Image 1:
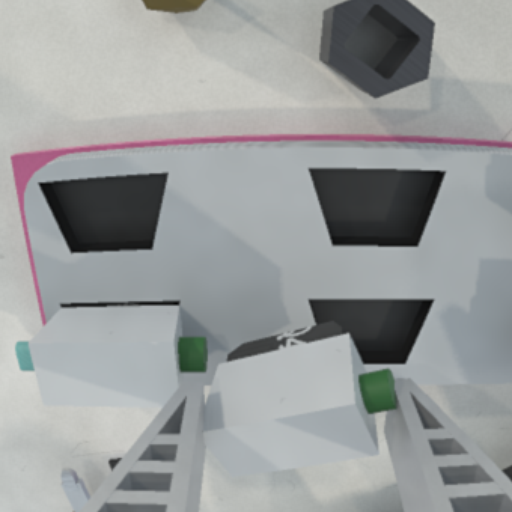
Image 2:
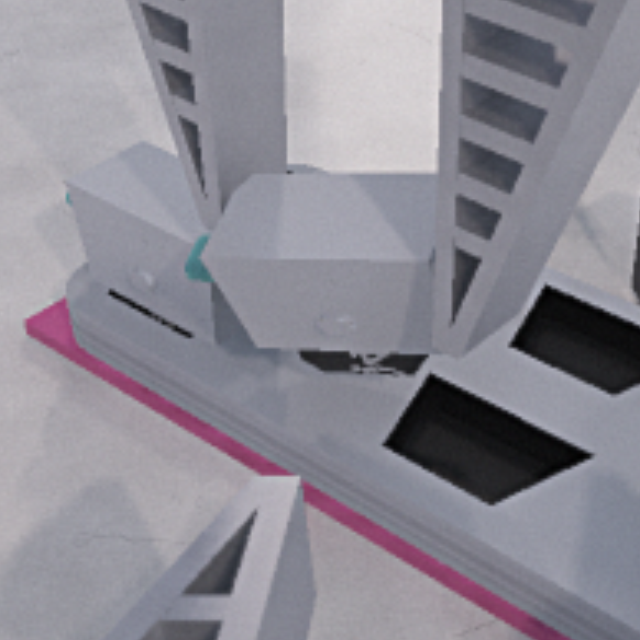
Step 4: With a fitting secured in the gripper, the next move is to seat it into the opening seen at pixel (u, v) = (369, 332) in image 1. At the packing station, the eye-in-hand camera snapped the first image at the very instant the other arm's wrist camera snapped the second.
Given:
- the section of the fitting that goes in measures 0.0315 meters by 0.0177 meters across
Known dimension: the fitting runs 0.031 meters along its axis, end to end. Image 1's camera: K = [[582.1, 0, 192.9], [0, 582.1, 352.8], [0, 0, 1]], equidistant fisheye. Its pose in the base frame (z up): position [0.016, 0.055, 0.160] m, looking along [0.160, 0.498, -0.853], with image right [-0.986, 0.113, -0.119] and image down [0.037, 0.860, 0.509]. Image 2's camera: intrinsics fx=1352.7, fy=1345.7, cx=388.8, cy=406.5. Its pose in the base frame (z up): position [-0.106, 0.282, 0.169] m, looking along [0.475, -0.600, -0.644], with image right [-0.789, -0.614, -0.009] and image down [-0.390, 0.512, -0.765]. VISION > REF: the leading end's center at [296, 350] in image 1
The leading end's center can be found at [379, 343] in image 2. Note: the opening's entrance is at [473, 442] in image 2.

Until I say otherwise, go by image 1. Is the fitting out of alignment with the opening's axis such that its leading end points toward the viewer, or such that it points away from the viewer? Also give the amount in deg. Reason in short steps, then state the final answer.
Leading end at [296, 350]
30 mm back along its center line: [287, 442]
If it were straight, that would be at [300, 418]
The difference has a component of 25.4 px away from the viewer
At about 3.43 px/mm, that's 25.4 / 3.43 = 7.4 mm
Its rear end leans asin(7.4 / 30) = 14° that way, so its leading end points toward the viewer
Answer: Toward, 14 degrees

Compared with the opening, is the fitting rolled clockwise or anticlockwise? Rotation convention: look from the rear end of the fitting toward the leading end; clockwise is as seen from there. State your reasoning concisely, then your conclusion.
Across its leading end, its midline runs from [254, 360] to [341, 340]
Matched to the opening, that would run from [250, 348] to [343, 353]
So it's rolled about 22° anticlockwise
Answer: Anticlockwise

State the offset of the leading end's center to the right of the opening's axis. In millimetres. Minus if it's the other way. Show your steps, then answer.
Leading end at [296, 350], opening at [369, 332]
Gap along the axis ≈ 11.0 mm
Pushed straight in, it lands at [295, 331]
Its miss has a component of 72.9 px to the left
Scale that way ≈ 3.48 px/mm
Offset = 72.9 / 3.48 = 20.9 mm
Answer: -20.9

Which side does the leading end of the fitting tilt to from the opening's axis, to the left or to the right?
Right
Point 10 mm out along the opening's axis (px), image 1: [375, 350]
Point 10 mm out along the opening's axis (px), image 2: [475, 398]
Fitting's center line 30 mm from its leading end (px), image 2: [331, 217]
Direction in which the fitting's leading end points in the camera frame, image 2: [0.25, 0.64, 0.73]
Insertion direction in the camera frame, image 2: [0.01, 0.77, 0.64]
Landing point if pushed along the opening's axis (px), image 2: [380, 391]

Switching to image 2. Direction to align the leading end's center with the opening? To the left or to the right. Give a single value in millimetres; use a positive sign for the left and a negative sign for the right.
-16.5

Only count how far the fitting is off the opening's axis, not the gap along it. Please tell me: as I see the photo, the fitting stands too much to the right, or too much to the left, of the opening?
Too much to the left
